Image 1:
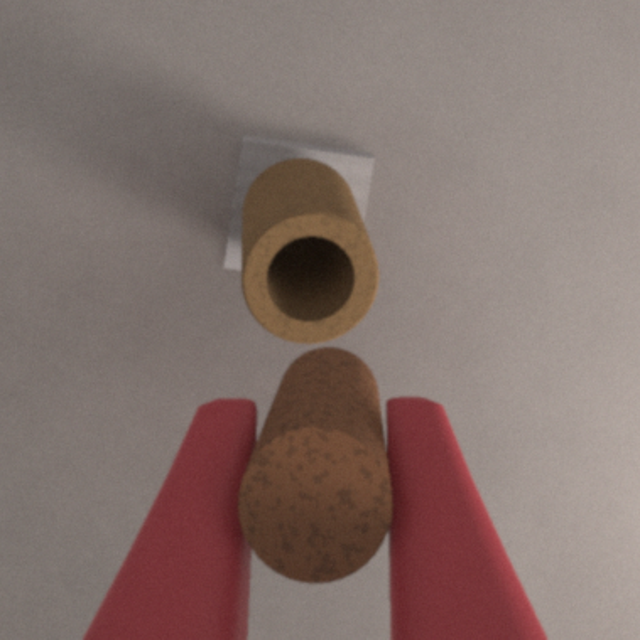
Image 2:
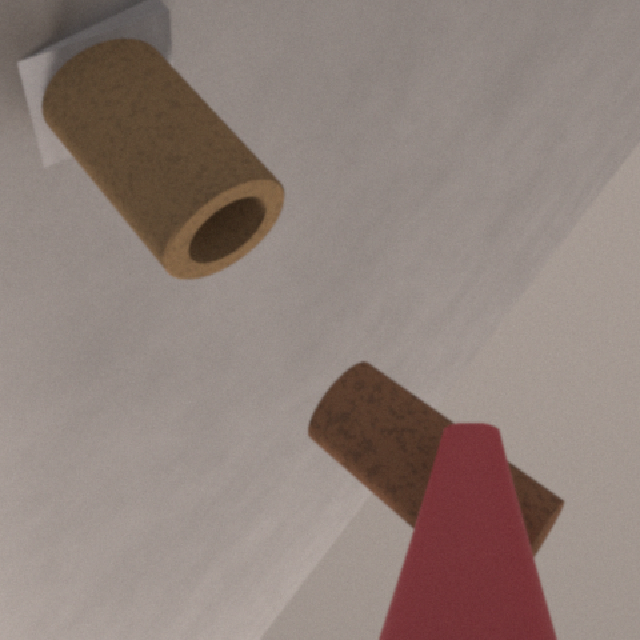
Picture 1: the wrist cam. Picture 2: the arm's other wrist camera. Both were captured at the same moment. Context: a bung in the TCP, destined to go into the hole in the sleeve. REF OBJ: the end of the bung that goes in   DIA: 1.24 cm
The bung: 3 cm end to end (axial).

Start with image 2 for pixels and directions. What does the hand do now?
Tilt the bung's rear end 10 degrees to the left and 5 degrees further from the camera, pivoting on its leading end. Shift the bung 3.4 mm to the right. Then push it straight in.
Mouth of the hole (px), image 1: [310, 279]
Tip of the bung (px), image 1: [328, 397]
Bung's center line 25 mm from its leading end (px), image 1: [317, 482]
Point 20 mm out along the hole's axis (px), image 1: [320, 335]
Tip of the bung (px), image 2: [340, 400]
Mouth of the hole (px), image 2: [228, 230]
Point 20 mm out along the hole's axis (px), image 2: [316, 330]
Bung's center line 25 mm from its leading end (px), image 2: [498, 524]
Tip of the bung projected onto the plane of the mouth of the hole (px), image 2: [207, 244]
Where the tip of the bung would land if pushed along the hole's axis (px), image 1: [312, 302]
